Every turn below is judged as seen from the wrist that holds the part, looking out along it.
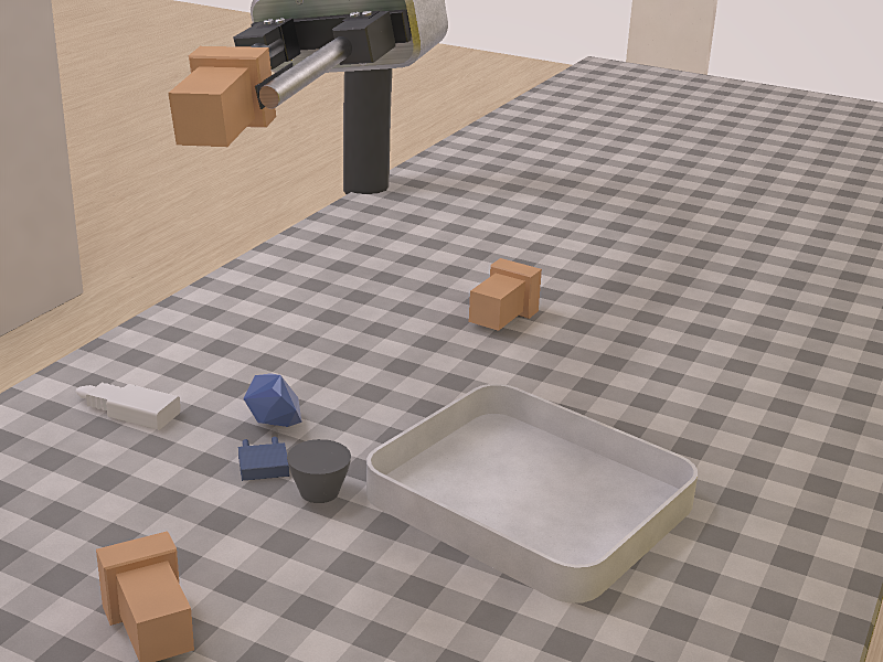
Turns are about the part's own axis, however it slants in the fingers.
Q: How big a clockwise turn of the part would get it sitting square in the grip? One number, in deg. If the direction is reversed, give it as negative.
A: +8.0
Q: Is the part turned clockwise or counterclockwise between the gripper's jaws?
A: Counterclockwise
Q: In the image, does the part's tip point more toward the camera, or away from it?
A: Toward
